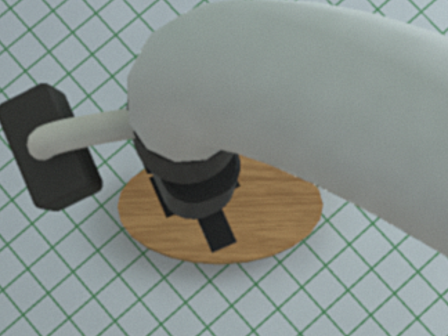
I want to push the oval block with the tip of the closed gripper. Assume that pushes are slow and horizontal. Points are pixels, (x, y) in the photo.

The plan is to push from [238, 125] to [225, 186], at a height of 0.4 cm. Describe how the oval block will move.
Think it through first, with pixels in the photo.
In the photo, it goes mostly down.
The center of mass is at [219, 207].
The push's line passes through the center of mass.
Pushing down, through the center of mass, slides it with almost no turn.
Answer: It slides along with almost no turn.
